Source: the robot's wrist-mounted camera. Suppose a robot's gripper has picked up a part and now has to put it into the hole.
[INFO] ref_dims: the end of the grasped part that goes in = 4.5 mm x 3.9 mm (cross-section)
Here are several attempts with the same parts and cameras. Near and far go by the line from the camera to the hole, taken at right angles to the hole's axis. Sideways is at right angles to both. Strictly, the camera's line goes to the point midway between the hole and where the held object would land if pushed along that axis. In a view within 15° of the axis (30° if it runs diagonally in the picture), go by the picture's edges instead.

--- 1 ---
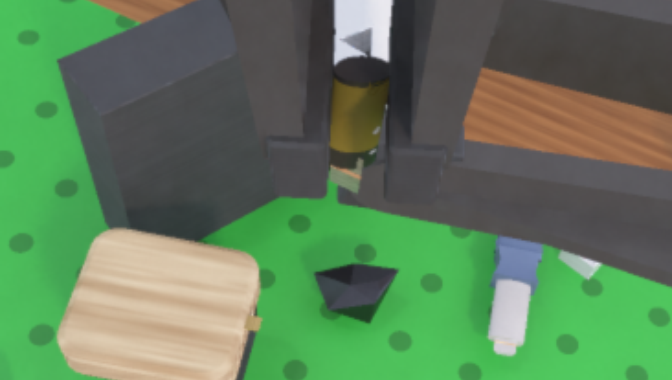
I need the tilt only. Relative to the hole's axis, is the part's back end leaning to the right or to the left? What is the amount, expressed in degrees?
2° right

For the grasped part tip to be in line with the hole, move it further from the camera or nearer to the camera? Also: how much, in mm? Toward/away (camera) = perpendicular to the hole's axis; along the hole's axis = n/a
23.6 mm further

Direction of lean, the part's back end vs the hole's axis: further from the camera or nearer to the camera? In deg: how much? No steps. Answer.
4° further
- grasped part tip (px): (347, 180)
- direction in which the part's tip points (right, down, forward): [-0.16, 0.37, 0.91]

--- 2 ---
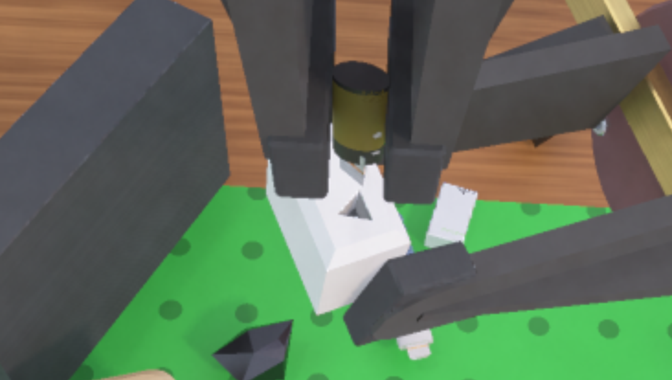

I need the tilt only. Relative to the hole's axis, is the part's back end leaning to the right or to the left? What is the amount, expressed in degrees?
5° left

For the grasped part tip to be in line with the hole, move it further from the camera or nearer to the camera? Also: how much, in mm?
0.5 mm nearer

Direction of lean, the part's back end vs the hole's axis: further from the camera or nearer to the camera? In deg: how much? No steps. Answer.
3° nearer
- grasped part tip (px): (357, 171)
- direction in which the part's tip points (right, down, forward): [-0.10, 0.29, 0.95]

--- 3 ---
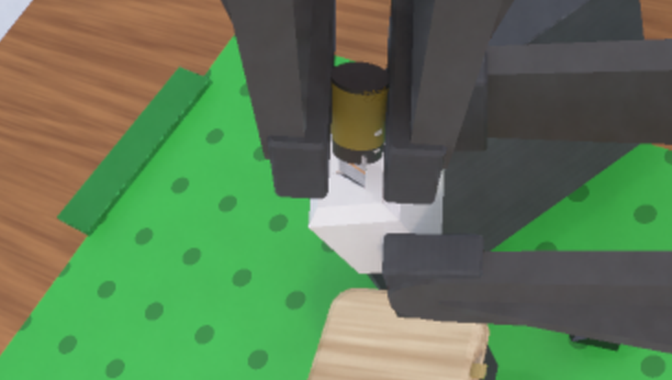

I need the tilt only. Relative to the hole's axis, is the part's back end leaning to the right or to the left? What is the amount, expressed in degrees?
17° right

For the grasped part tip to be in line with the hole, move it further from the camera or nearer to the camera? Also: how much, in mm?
1.2 mm further

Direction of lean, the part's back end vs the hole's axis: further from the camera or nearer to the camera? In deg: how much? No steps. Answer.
13° nearer
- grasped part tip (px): (356, 171)
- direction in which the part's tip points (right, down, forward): [-0.10, 0.29, 0.95]

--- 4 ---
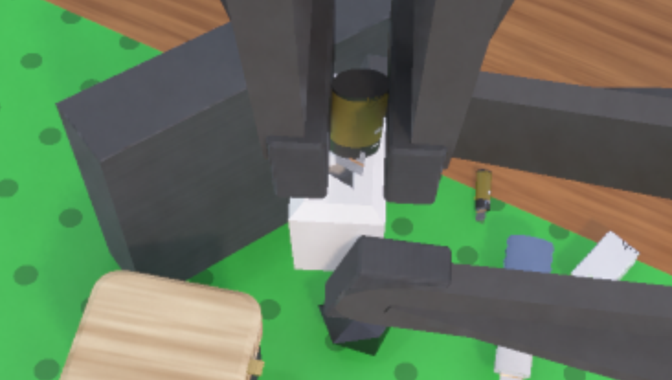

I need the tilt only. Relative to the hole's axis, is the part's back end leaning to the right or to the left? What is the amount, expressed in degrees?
2° right

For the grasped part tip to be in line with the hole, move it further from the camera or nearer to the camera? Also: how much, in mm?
0.0 mm

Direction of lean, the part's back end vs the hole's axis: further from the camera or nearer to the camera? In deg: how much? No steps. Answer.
5° nearer
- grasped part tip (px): (352, 162)
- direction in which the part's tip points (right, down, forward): [-0.13, 0.20, 0.97]

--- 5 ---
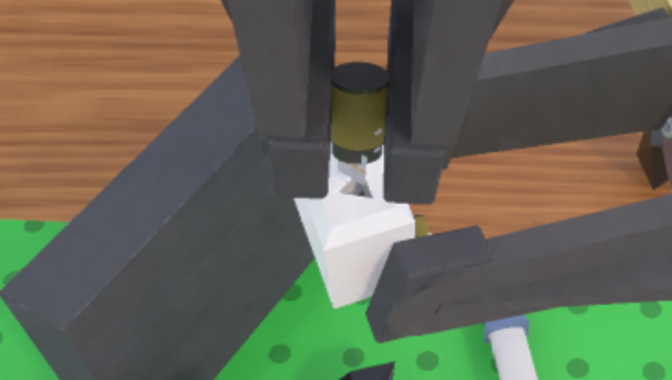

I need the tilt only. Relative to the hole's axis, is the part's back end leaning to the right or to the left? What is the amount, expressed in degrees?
3° right

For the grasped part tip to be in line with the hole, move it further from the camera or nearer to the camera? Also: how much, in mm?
0.1 mm nearer

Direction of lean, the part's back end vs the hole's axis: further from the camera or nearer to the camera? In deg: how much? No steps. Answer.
6° nearer
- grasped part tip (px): (356, 171)
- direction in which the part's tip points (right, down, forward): [-0.10, 0.29, 0.95]

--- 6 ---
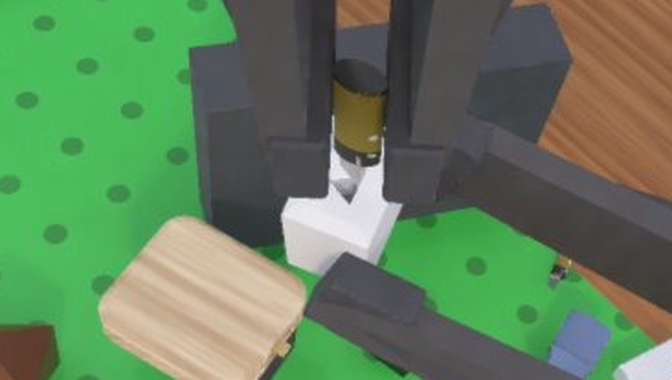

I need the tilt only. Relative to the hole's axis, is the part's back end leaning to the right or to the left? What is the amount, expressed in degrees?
0°

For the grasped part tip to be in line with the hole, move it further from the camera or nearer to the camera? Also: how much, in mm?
1.0 mm further

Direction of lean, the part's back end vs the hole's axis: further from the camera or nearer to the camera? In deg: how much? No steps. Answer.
0°
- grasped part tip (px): (356, 171)
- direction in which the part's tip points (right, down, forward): [-0.10, 0.29, 0.95]

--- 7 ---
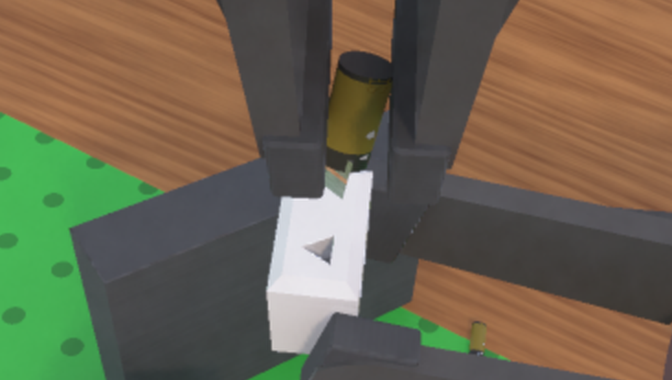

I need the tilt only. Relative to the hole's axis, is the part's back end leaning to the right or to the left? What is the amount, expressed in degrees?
7° right

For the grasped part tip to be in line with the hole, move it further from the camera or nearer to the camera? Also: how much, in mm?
1.2 mm nearer

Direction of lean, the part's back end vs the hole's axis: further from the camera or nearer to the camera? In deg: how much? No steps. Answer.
1° nearer
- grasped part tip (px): (335, 185)
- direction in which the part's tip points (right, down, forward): [-0.24, 0.42, 0.88]

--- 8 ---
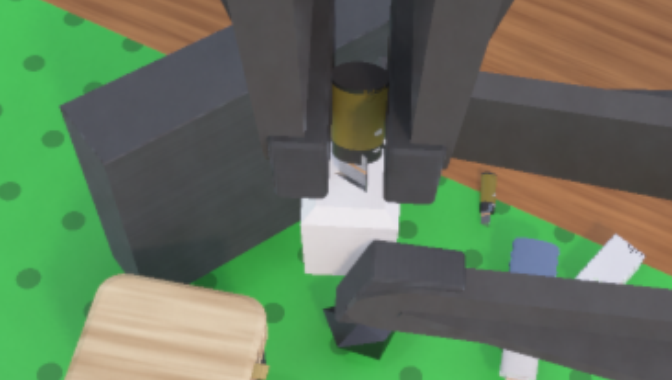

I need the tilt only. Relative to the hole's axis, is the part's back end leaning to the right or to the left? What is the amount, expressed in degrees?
0°

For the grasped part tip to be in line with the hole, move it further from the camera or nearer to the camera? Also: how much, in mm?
0.0 mm

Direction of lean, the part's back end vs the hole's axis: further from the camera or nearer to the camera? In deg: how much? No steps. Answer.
0°
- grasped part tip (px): (356, 171)
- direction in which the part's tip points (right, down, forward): [-0.10, 0.29, 0.95]
